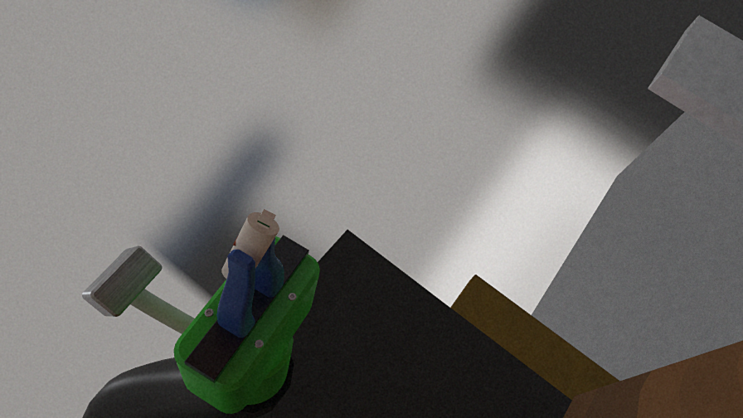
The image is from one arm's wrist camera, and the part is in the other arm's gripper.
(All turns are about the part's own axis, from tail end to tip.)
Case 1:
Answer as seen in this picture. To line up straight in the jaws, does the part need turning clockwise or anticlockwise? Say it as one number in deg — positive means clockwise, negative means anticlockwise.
11
